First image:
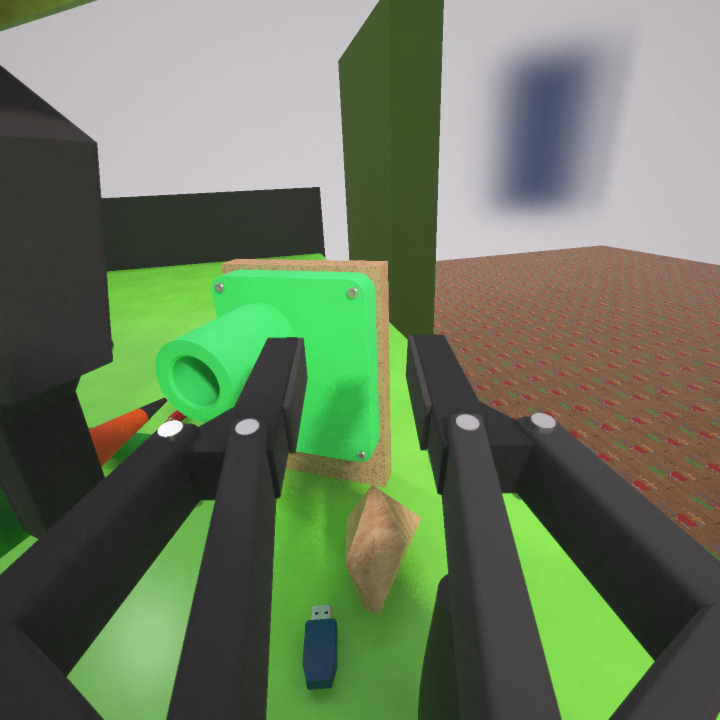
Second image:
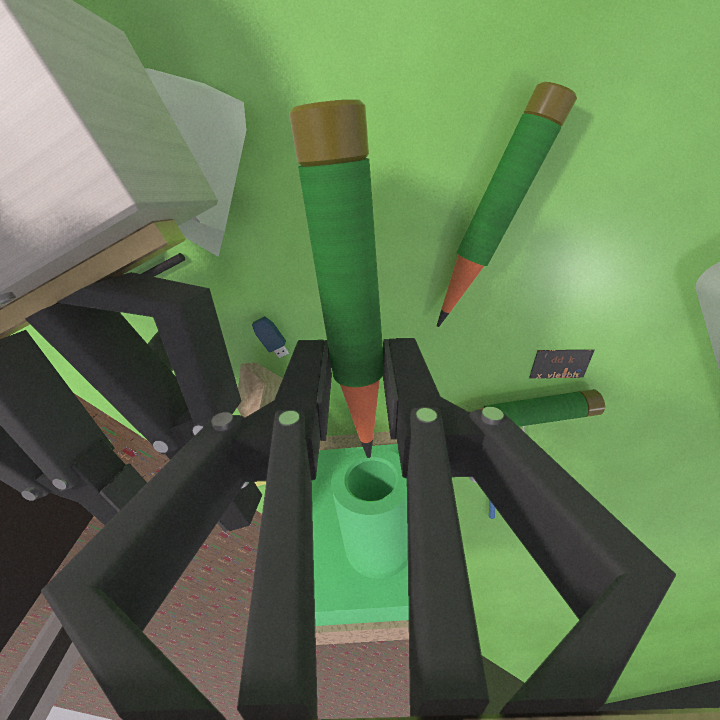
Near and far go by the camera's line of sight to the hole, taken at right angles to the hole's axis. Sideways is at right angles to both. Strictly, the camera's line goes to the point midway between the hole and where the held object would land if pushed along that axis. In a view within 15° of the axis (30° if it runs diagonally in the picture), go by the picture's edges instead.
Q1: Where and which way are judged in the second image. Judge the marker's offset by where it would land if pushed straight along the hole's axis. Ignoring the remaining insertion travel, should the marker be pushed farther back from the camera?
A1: Yes.

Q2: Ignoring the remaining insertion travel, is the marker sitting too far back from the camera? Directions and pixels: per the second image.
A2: No.

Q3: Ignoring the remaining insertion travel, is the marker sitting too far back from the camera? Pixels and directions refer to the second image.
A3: No.
